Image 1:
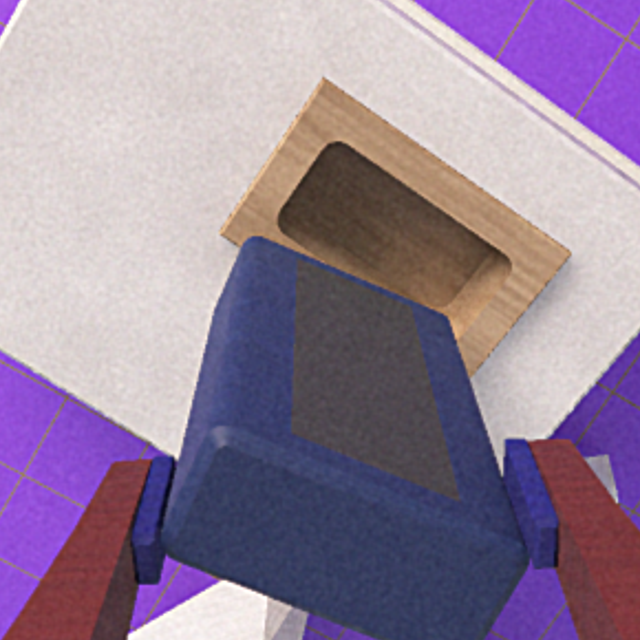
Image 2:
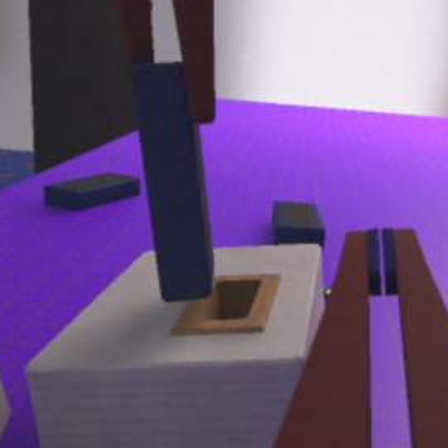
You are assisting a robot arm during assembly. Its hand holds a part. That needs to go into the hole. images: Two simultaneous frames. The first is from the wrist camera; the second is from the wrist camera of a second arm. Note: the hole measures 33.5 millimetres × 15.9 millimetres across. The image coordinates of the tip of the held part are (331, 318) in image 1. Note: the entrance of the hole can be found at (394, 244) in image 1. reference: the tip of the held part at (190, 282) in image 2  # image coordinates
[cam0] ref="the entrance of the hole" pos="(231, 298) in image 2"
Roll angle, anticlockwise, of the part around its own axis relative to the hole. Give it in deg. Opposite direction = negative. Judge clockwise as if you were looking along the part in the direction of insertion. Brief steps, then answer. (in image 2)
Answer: Across its tip, its midline runs from (170, 285) to (209, 280)
Matched to the hole, that would run from (171, 283) to (209, 282)
So it's rolled about 11° anticlockwise
So: 11

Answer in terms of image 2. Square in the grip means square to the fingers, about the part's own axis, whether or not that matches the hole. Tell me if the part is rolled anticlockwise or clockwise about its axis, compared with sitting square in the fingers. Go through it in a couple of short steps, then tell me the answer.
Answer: Across its tip, its midline runs from (170, 285) to (209, 280)
Square in the fingers, that would run from (172, 288) to (207, 278)
So it's rolled about 27° clockwise
So: clockwise

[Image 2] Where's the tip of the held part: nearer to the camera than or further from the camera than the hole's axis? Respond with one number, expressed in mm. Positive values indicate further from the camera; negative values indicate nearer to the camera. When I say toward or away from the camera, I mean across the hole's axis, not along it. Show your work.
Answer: Image 2: tip at (190, 282), hole at (231, 298)
Image 1: tip at (331, 318), hole at (394, 244)
Let g be the gap along the axis, d the offset away from image 2's camera, and s the offset to the right in image 2
s ≈ -12.3 mm
In image 2 it looks 6.5 mm out along the axis: 0.93 g + 0.36 d + 0.01 s = 6.5
In image 1 it looks -11.4 mm across the axis (right is positive): -0.82 d + 0.57 s = -11.4
Solving: g = 5.0 mm, d = 5.4 mm
So: 5.4

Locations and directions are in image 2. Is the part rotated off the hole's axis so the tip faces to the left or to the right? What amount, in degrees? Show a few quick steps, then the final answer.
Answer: Tip at (190, 282)
50 mm back along its center line: (171, 128)
If it were straight, that would be at (171, 128)
The difference has a component of 0.3 px to the left
At about 3.4 px/mm, that's 0.3 / 3.4 = 0.1 mm
Its back end leans asin(0.1 / 50) = 0° that way
So: 0°

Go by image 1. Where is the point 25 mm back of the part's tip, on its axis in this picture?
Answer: (334, 381)

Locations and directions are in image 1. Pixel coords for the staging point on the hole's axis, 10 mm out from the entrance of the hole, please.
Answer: (399, 263)

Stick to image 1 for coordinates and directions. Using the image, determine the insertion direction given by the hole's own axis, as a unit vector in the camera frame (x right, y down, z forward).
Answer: [0.06, -0.39, 0.92]

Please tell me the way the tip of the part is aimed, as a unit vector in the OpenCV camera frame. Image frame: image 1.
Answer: [0.05, -0.40, 0.92]

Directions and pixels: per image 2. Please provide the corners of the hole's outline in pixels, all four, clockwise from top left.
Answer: (217, 280), (262, 278), (247, 319), (193, 321)

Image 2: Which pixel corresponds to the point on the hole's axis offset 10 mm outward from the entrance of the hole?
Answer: (228, 268)

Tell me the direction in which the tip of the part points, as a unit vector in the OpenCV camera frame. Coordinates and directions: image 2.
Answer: [0.06, 0.97, 0.25]

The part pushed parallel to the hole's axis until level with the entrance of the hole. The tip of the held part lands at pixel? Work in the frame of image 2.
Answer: (191, 297)

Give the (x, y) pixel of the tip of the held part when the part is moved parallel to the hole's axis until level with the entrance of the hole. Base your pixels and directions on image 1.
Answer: (330, 307)

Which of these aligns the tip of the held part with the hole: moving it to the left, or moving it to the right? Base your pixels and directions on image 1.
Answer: right

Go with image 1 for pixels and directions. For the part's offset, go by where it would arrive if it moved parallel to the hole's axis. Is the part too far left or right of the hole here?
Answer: left
